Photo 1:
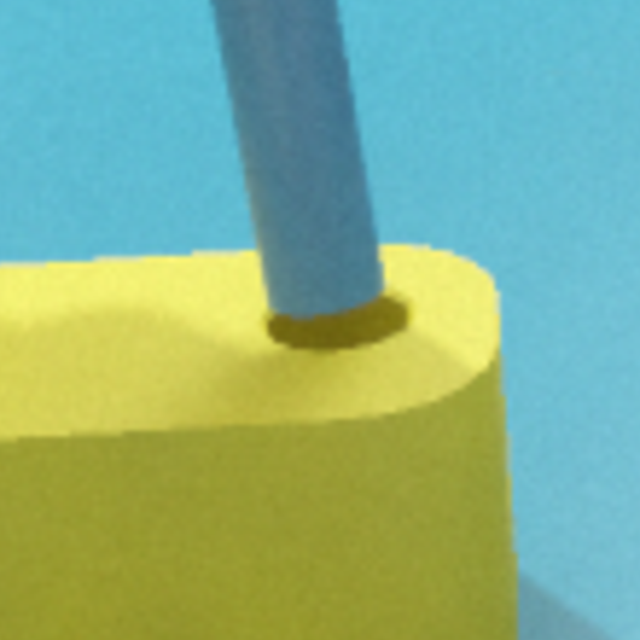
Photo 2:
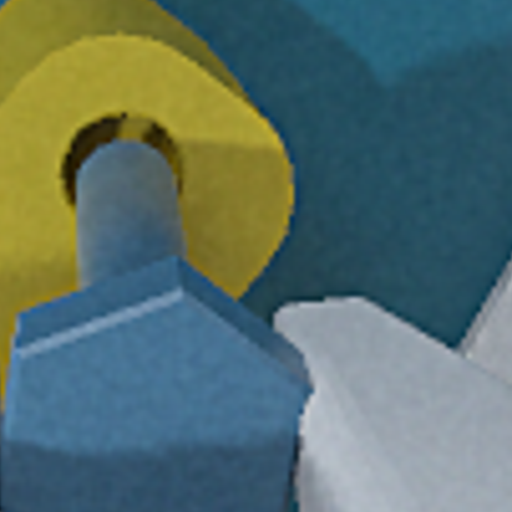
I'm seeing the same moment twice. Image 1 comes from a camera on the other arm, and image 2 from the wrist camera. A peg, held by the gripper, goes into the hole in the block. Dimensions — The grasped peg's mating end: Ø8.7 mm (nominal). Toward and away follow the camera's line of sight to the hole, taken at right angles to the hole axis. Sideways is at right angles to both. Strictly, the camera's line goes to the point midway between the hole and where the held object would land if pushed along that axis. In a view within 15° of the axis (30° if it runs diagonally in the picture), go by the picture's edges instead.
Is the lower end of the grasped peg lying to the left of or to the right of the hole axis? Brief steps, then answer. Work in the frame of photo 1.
Tip at [326, 293], hole at [338, 316]
Gap along the axis ≈ 2.0 mm
Pushed straight in, it lands at [329, 319]
Its miss has a component of 9.2 px left
Scale that way ≈ 13.92 px/mm
Offset = 9.2 / 13.92 = 0.7 mm
=> Left

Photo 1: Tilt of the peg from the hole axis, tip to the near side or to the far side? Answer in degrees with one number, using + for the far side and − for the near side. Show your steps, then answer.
Tip at [326, 293]
10 mm back along its center line: [302, 160]
If it were straight, that would be at [313, 163]
The difference has a component of 5.1 px to the far side
At about 5.47 px/mm, that's 5.1 / 5.47 = 0.9 mm
Its back end leans asin(0.9 / 10) = 5° that way, so its tip points to the near side
=> -5

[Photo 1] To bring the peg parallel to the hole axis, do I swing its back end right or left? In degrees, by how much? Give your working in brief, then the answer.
Tip at [326, 293]
10 mm back along its center line: [302, 160]
If it were straight, that would be at [313, 163]
The difference has a component of 10.2 px left
At about 14.27 px/mm, that's 10.2 / 14.27 = 0.7 mm
Its back end leans asin(0.7 / 10) = 4° that way, so its tip points right
=> 4° right

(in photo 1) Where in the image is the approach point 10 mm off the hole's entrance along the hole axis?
[325, 187]

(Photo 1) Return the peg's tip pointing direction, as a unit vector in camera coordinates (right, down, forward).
[0.16, 0.90, 0.41]

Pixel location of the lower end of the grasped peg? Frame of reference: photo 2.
[125, 187]

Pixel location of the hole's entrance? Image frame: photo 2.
[123, 171]

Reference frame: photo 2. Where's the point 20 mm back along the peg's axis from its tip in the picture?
[134, 277]

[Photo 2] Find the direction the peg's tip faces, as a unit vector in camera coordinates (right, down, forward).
[-0.09, -0.29, 0.95]

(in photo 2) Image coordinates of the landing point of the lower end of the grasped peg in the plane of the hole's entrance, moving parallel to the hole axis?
[122, 180]

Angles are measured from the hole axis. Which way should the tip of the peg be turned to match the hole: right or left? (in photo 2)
Left

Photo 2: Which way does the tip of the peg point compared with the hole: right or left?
Right
